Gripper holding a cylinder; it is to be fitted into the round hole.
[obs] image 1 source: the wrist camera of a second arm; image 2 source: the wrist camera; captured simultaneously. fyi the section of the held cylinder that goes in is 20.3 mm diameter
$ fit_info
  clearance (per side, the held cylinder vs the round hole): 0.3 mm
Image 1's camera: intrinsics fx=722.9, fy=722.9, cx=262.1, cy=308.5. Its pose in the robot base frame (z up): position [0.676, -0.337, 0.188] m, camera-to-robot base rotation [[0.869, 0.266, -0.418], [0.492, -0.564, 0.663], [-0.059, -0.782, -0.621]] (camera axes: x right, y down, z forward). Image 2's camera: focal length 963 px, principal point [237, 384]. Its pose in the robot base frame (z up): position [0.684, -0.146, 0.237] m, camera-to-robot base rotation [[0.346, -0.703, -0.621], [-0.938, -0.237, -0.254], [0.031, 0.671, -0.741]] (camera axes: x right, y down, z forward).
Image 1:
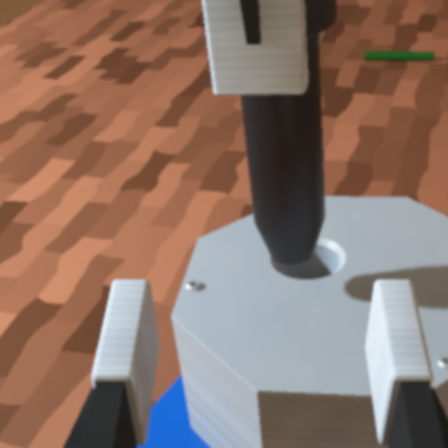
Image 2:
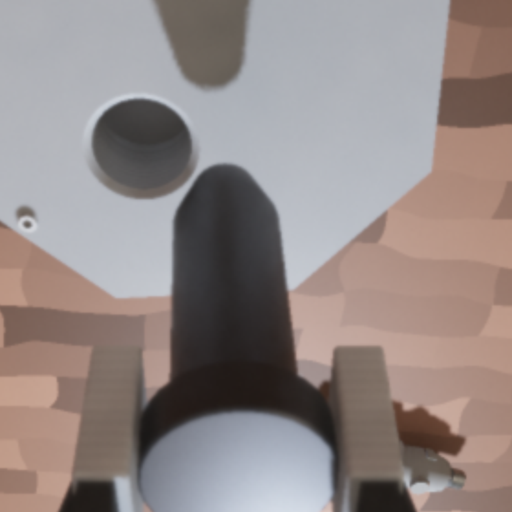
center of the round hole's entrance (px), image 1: [307, 257]
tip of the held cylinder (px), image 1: [292, 252]
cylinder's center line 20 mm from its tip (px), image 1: [287, 191]
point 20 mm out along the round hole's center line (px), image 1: [306, 203]
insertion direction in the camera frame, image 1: [0.06, 0.78, 0.62]
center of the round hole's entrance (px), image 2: [141, 148]
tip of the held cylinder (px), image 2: [224, 191]
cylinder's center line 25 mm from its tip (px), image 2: [228, 267]
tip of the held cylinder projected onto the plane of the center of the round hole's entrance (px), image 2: [223, 158]
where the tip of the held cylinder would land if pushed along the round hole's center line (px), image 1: [293, 288]
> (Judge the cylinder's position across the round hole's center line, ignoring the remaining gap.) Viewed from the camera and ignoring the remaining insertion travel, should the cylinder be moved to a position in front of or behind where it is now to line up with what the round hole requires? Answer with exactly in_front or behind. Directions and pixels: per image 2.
in_front
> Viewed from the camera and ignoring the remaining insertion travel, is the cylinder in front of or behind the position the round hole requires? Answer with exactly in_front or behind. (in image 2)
behind
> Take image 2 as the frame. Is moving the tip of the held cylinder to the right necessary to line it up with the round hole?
no
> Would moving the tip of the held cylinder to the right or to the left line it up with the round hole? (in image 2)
left
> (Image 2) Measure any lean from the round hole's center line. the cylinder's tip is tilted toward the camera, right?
yes
